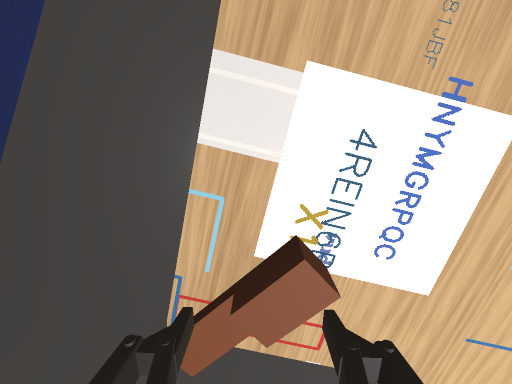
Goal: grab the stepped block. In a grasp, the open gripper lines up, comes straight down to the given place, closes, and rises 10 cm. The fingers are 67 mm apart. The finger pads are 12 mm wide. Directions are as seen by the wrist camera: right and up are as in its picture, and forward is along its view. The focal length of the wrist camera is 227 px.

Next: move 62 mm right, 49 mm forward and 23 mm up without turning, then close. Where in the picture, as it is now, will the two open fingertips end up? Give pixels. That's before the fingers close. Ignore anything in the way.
(296, 249) and (387, 250)

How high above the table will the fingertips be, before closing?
20 mm

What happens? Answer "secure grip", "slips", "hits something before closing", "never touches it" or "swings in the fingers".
hits something before closing

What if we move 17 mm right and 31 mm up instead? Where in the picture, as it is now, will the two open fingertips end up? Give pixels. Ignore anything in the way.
(226, 257) and (355, 259)

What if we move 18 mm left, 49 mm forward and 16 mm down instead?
(187, 302) and (278, 303)

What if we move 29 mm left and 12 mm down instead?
(137, 339) and (265, 341)
